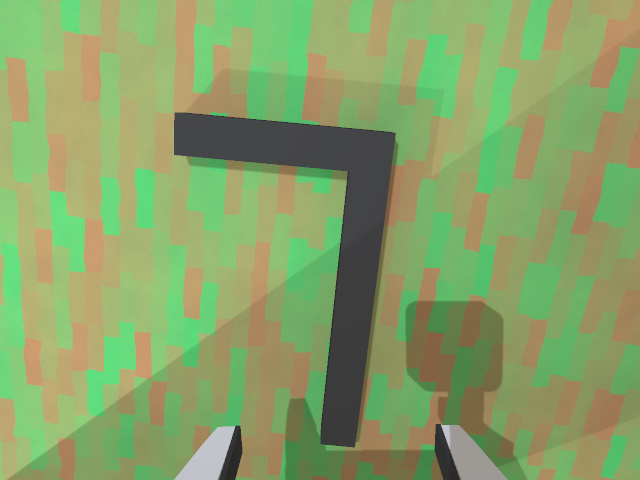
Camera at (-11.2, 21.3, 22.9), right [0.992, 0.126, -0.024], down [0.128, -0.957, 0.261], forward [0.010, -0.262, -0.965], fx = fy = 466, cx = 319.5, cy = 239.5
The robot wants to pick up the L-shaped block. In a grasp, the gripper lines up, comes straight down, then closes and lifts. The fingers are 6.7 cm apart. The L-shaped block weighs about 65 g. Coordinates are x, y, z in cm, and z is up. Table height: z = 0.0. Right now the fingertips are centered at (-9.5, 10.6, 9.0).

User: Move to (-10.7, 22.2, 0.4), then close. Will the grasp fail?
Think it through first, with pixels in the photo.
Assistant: Open fingertips: (272, 97) and (418, 93)
Their height above the table: 0.4 cm
Way in: clear.
Between the pads: nothing. They close 0.5 cm to the side of it.
Answer: Yes

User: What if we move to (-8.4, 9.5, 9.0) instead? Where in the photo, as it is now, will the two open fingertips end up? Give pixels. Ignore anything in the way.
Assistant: (269, 468) and (459, 467)

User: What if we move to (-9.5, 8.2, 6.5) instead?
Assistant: (248, 445) and (410, 444)

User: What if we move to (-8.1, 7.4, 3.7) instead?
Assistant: (286, 422) and (427, 421)

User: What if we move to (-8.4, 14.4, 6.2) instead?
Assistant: (292, 308) and (467, 305)
